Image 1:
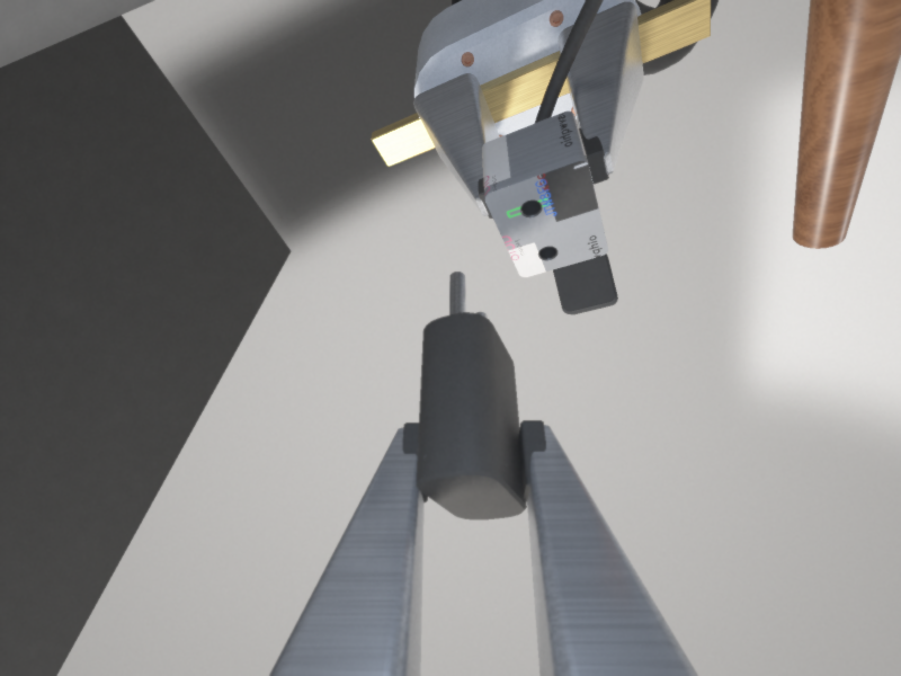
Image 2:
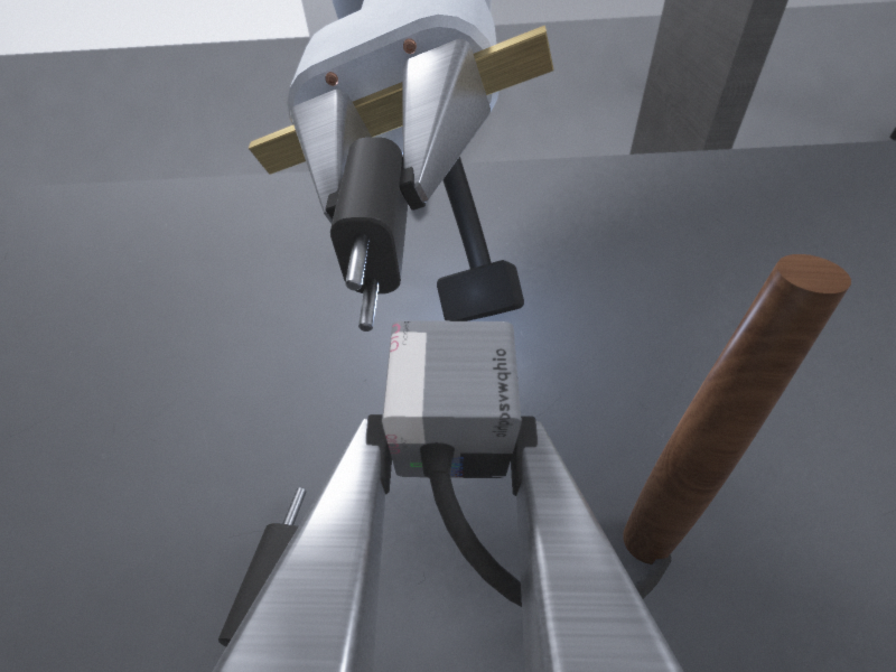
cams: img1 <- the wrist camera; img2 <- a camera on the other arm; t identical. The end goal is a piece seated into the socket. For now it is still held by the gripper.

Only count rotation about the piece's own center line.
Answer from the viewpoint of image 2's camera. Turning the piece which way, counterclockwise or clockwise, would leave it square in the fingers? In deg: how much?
19 deg counterclockwise
